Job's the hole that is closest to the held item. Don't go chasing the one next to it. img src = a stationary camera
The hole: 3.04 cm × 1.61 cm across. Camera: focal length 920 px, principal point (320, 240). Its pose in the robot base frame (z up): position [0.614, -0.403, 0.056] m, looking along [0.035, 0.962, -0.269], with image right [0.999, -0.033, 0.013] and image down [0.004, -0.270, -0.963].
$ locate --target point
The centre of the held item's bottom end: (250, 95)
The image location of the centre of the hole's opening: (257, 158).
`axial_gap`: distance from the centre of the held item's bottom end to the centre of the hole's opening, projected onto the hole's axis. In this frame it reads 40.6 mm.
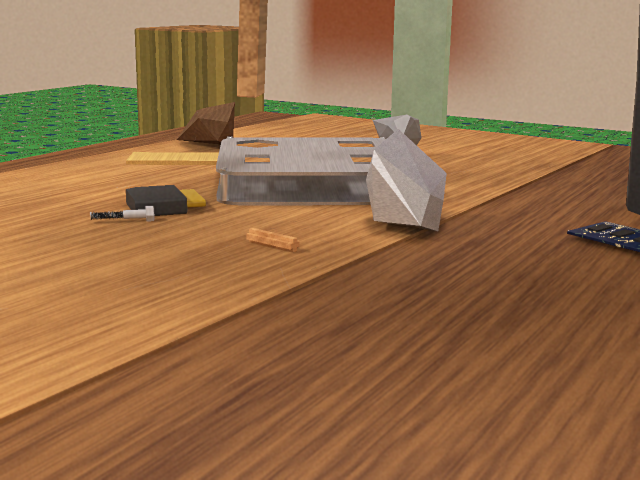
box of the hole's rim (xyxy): [244, 154, 270, 163]
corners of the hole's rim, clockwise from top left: (245, 154), (269, 154), (270, 163), (244, 163)
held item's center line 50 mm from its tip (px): (253, 13)
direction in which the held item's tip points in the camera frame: [-0.05, 0.97, 0.25]
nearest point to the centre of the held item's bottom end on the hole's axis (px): (257, 95)
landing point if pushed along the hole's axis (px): (251, 158)
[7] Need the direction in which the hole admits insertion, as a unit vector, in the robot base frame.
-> [0.00, 0.00, -1.00]
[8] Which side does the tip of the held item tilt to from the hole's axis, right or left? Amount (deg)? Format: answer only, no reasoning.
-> left, 2°
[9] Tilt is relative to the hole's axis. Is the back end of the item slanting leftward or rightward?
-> It slants rightward.
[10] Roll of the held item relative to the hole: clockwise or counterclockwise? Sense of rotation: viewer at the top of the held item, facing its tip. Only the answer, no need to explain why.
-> clockwise
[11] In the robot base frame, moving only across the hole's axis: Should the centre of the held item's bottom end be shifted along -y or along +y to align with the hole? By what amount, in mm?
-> Can't tell exactly from this view: somewhere between 12 mm -y and 3 mm +y. I'd look again from closer, or from another side.
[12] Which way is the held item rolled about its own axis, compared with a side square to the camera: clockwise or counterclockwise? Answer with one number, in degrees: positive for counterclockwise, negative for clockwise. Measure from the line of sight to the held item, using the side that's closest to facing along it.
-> -11
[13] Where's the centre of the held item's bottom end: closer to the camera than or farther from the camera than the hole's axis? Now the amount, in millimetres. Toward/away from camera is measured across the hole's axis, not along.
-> Unclear from this view: probably between 8 mm closer and 7 mm farther. A closer look or another angle would help.
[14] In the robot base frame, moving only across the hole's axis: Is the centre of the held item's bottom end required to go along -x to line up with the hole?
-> no
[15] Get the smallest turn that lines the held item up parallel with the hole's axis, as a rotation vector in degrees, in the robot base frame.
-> [1, -2, 0]
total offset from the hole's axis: 4 mm
